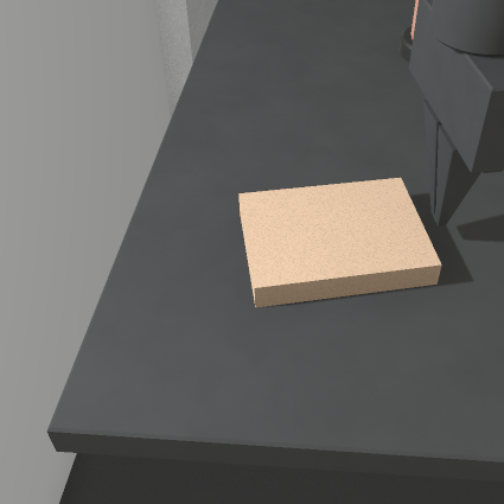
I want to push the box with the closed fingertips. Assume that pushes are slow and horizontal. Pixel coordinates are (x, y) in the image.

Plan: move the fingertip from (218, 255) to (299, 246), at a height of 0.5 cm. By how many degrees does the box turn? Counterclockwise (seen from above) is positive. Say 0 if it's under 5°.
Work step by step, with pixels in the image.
In the image, it goes mostly right.
The center of mass is at (334, 237). Projected to the push's height, it's at (333, 242).
The push's line passes through the center of mass.
Pushing right, through the center of mass, slides it with almost no turn.
Answer: 0
